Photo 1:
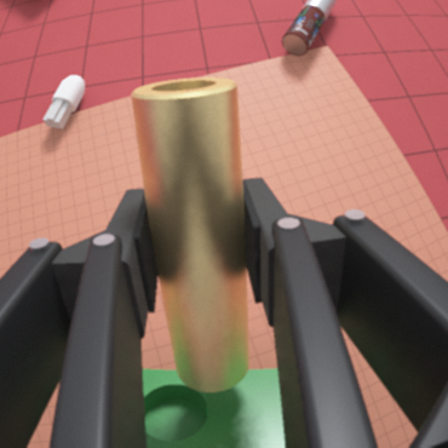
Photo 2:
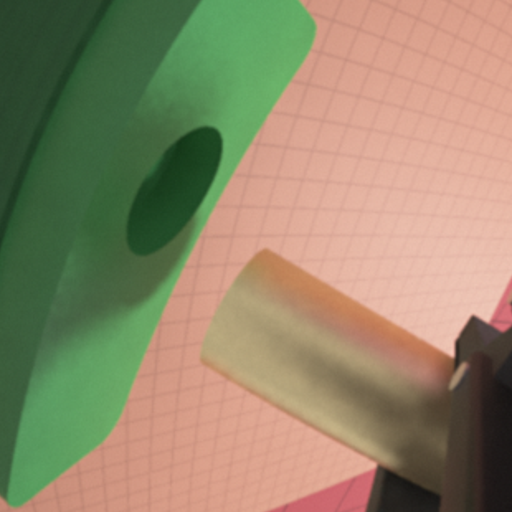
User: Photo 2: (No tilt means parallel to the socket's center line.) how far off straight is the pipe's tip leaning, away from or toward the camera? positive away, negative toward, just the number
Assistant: -2°
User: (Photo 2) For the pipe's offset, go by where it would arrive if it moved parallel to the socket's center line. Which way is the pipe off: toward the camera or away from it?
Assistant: Away from the camera, 14 mm.
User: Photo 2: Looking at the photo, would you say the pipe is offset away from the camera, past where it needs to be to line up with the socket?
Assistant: Yes
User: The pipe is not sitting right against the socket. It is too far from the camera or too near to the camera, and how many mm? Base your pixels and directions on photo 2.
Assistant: Too far from the camera, by 14 mm.
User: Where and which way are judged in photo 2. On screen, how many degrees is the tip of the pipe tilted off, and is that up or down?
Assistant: 3°, down
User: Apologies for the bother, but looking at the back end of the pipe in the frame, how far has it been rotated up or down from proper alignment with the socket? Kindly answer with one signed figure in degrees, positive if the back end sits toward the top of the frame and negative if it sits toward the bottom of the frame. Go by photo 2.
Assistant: +3°
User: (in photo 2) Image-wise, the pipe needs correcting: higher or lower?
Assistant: Higher
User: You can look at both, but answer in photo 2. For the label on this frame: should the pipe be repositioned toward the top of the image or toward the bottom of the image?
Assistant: Top
